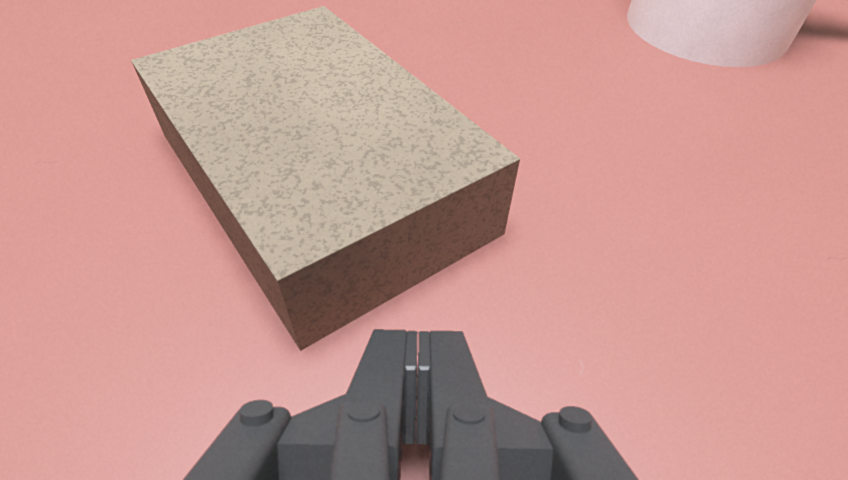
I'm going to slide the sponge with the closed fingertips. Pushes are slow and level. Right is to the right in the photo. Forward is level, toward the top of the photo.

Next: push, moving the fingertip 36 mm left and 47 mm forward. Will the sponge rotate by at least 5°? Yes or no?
Yes

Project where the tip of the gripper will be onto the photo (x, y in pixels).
(287, 208)
